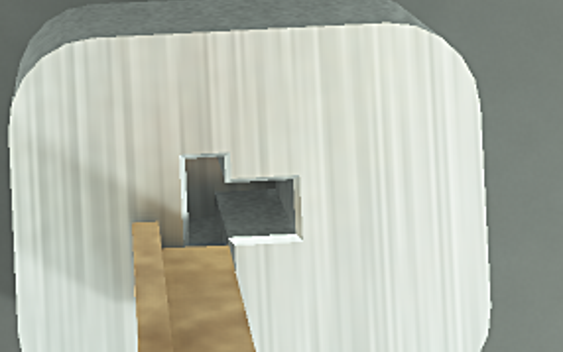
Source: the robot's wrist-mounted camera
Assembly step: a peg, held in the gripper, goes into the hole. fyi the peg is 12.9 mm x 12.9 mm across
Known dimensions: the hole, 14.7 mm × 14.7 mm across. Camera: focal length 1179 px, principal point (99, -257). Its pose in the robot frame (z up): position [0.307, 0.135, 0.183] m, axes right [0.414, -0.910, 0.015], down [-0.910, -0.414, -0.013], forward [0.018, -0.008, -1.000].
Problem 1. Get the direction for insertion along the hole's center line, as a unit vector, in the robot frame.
[0.00, 0.00, -1.00]
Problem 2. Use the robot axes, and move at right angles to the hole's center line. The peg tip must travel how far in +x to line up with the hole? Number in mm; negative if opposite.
+10
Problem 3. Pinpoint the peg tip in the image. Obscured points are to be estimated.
(181, 267)
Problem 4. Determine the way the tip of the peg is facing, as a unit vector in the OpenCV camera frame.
[0.01, 0.02, 1.00]
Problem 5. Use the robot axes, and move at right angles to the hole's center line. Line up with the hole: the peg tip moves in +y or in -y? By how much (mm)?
5 mm -y
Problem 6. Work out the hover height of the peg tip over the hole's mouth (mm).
1
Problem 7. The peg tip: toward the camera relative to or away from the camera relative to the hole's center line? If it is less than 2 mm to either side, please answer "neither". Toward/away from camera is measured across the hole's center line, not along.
away
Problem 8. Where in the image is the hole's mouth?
(241, 211)
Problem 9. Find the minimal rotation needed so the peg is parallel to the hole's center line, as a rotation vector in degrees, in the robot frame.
[1, 0, 0]
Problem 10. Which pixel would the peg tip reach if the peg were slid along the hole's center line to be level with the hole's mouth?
(180, 263)
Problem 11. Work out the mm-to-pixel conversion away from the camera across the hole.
7.4
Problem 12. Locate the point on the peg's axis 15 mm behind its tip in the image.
(189, 319)
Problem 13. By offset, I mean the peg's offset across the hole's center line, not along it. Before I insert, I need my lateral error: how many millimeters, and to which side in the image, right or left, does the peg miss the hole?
10 mm, left
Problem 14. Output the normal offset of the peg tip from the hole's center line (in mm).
11
